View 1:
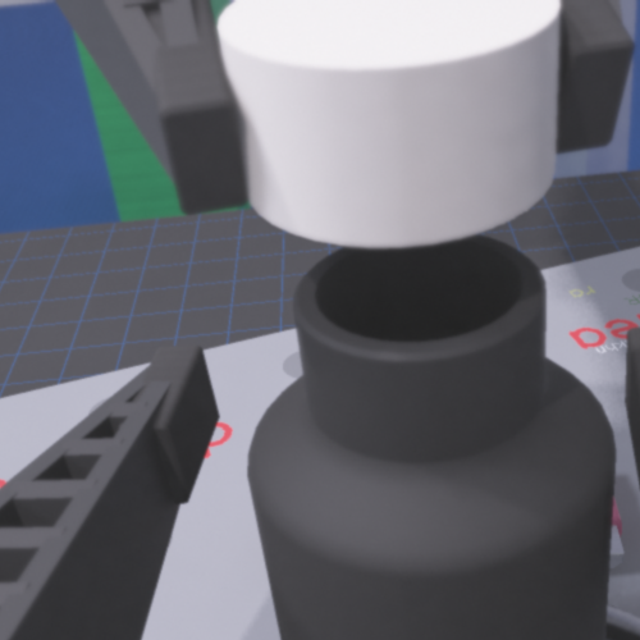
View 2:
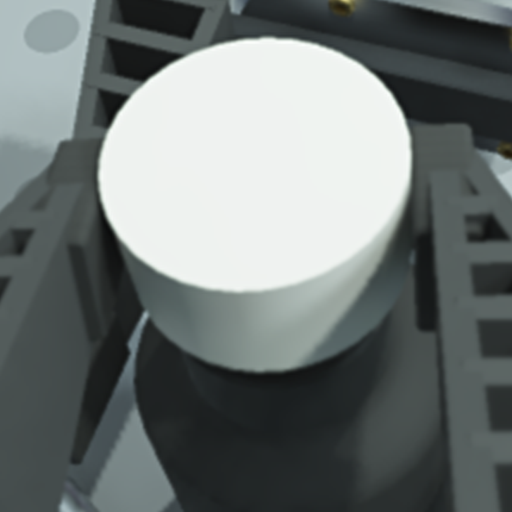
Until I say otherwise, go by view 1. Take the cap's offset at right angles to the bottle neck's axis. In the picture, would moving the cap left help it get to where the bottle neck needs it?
No

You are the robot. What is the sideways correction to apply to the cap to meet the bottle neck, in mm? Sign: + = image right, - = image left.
+1.3 mm

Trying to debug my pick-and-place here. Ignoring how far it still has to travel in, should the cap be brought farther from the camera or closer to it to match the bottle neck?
Closer

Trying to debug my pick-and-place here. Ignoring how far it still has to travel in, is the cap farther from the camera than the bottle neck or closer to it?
Farther

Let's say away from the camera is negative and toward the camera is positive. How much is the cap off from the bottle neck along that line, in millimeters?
-2.3 mm

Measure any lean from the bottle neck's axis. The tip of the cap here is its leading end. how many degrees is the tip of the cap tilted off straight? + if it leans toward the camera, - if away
-2.0°

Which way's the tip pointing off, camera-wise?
Away from the camera.

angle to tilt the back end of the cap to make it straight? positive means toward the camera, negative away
-2.0°
